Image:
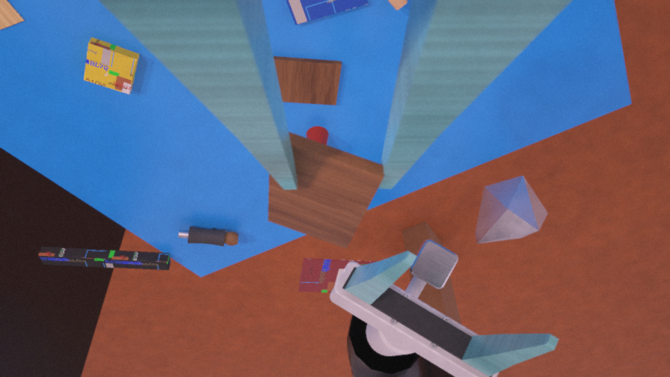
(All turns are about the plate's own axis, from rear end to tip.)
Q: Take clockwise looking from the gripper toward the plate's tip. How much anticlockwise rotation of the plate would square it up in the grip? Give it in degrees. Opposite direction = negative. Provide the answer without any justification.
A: 18
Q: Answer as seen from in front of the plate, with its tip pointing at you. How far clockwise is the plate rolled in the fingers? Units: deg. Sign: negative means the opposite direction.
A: -18
